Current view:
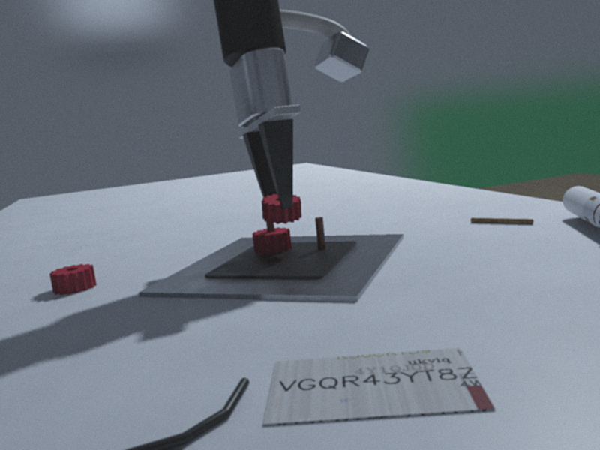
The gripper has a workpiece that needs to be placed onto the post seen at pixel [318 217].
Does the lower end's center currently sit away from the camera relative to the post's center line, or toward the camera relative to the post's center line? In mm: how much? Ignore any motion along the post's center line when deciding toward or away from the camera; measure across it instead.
Unclear from this view: somewhere between 14 mm toward and 5 mm away. I'd look again from closer, or from another side.

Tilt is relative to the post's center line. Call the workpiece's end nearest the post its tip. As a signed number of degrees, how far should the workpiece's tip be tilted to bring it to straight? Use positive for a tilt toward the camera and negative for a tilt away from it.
+9°

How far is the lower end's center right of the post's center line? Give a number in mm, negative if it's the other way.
-30

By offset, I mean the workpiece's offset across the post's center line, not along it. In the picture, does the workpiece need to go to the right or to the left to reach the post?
It needs to go to the right.

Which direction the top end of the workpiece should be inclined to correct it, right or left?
It should be inclined to the left.
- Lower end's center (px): [282, 217]
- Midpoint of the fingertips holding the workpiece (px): [279, 209]
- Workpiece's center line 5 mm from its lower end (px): [281, 211]
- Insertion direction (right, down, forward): [0.10, 0.98, 0.19]
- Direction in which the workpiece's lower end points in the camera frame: [0.03, 0.94, 0.34]
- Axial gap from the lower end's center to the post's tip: 3 mm
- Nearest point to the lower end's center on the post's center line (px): [318, 214]
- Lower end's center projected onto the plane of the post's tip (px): [282, 221]
